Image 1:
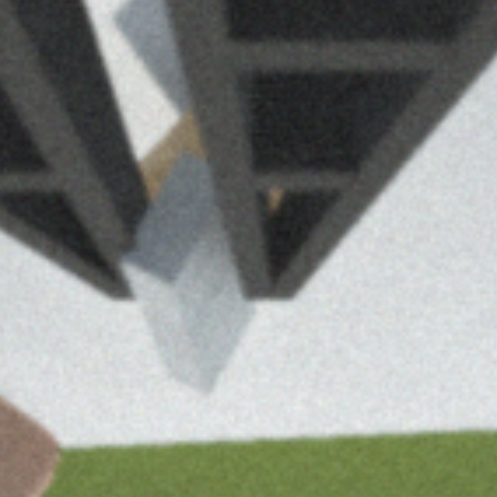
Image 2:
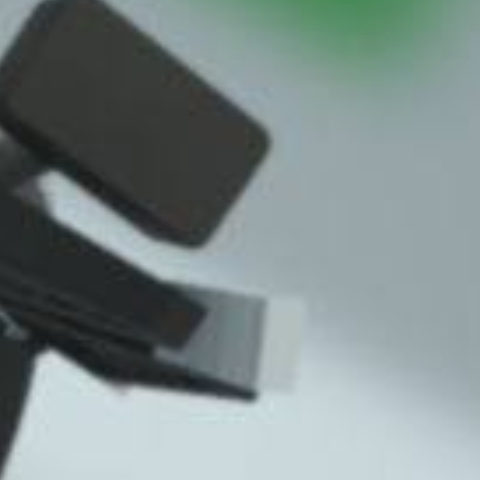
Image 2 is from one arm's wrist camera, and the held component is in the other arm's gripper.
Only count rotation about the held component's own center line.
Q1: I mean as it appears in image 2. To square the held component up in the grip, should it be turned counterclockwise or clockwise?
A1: clockwise
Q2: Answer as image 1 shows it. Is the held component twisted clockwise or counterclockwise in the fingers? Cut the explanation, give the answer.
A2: clockwise
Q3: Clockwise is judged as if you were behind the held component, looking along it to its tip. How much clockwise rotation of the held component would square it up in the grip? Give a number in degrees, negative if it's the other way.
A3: -28.1
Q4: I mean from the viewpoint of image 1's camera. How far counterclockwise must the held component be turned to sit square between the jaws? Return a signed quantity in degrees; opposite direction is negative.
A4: +28.1
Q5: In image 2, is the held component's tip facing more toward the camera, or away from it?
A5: toward
